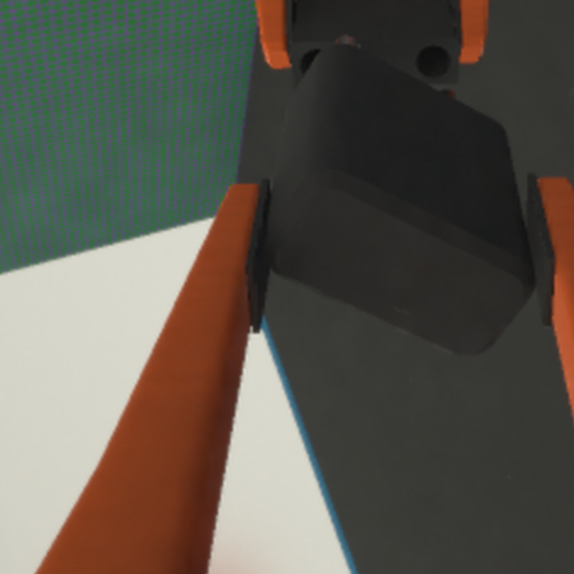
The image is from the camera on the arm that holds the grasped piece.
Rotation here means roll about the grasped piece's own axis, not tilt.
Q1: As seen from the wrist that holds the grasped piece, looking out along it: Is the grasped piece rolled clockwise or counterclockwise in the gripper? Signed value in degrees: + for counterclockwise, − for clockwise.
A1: -31.5
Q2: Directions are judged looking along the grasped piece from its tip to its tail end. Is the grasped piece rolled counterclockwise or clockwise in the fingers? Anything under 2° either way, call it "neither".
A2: Counterclockwise
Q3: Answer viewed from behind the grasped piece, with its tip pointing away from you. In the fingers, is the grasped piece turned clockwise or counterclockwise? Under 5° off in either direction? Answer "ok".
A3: Clockwise
